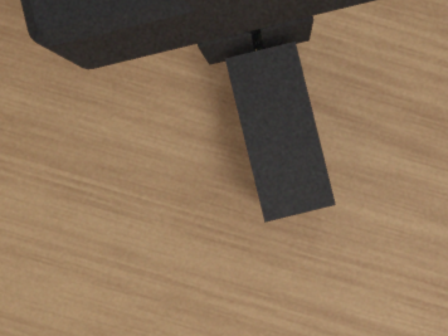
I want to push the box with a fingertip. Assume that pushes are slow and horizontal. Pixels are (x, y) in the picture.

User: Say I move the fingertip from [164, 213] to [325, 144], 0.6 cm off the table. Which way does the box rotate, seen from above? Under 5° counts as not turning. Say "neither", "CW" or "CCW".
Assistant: CCW
